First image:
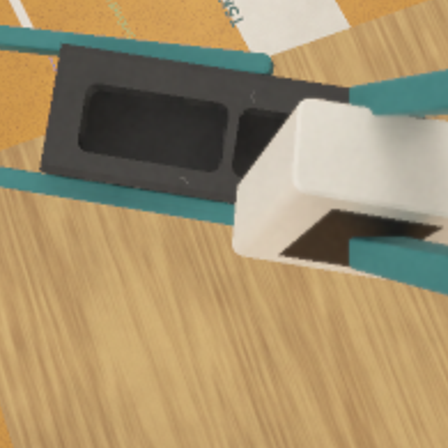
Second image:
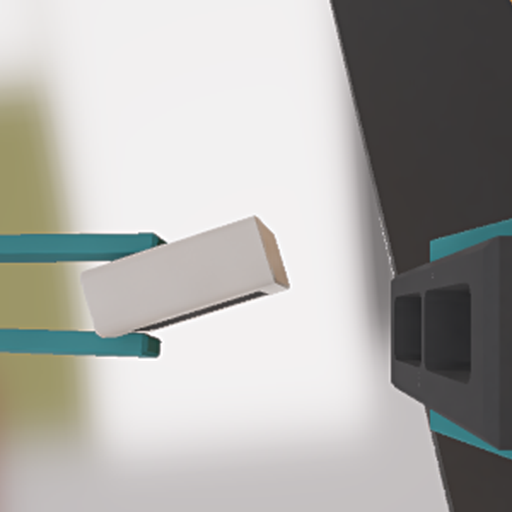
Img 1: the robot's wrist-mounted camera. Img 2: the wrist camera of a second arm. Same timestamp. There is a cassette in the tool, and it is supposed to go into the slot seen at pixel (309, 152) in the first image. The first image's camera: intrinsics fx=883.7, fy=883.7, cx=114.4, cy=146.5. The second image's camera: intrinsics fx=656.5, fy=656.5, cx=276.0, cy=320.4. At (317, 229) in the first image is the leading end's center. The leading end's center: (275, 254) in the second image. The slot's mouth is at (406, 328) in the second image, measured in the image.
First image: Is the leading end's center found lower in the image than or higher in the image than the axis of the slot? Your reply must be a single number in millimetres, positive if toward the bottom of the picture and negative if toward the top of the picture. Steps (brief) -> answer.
Leading end at (317, 229), slot at (309, 152)
Gap along the axis ≈ 30.6 mm
Pushed straight in, it lands at (294, 227)
Its miss has a component of 74.9 px toward the bottom of the picture
Scale that way ≈ 4.42 px/mm
Offset = 74.9 / 4.42 = 16.9 mm
Answer: +16.9

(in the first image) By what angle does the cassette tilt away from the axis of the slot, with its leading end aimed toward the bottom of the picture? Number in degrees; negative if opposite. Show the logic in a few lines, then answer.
Leading end at (317, 229)
30 mm back along its center line: (375, 182)
If it were straight, that would be at (349, 233)
The difference has a component of 51.3 px toward the top of the picture
At about 6.33 px/mm, that's 51.3 / 6.33 = 8.1 mm
Its back end leans asin(8.1 / 30) = 16° that way, so its leading end points toward the bottom of the picture
Answer: +16

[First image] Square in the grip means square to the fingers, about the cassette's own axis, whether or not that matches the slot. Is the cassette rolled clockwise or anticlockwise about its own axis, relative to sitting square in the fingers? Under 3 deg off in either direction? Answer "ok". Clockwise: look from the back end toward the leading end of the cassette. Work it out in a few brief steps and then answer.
Across its leading end, its midline runs from (236, 216) to (397, 243)
Square in the fingers, that would run from (236, 230) to (396, 229)
So it's rolled about 10° clockwise
Answer: Clockwise

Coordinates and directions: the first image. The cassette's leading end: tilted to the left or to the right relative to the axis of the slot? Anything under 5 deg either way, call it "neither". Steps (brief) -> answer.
Leading end at (317, 229)
30 mm back along its center line: (375, 182)
If it were straight, that would be at (349, 233)
The difference has a component of 29.4 px to the right
At about 6.4 px/mm, that's 29.4 / 6.4 = 4.6 mm
Its back end leans asin(4.6 / 30) = 9° that way, so its leading end points to the left
Answer: Left

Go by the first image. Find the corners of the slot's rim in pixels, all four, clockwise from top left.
(241, 106), (388, 129), (377, 199), (230, 175)

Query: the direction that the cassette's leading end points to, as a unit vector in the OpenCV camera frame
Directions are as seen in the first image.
[-0.10, 0.34, 0.93]

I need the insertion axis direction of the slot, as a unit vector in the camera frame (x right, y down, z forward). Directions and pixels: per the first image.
[0.06, 0.08, 1.00]

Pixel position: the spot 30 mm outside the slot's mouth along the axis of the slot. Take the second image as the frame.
(278, 328)

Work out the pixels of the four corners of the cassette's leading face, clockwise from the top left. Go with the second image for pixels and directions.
(256, 215), (275, 235), (291, 287), (276, 279)

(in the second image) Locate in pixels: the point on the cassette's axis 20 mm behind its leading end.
(195, 280)

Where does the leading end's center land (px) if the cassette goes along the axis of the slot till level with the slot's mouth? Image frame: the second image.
(407, 254)

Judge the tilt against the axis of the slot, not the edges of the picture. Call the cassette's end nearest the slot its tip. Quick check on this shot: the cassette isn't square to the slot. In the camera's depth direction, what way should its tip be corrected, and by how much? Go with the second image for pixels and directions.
Away from the camera, 6°
